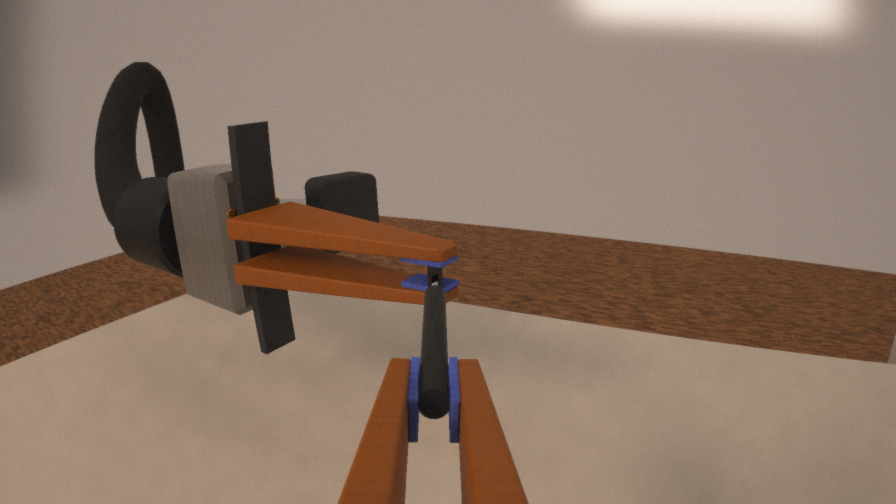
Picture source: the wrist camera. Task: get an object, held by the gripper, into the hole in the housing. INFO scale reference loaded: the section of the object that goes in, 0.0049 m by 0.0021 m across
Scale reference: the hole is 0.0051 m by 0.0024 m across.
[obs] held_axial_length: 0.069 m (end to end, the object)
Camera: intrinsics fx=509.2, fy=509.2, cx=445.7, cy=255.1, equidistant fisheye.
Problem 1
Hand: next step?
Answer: It's lined up and straight, so slide it straight in.
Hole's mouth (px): [435, 281]
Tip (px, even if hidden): [435, 287]
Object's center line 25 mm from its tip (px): [434, 318]
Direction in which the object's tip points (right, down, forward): [-0.02, -0.30, 0.95]
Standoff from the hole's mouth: 6.5 mm
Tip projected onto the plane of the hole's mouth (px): [435, 281]
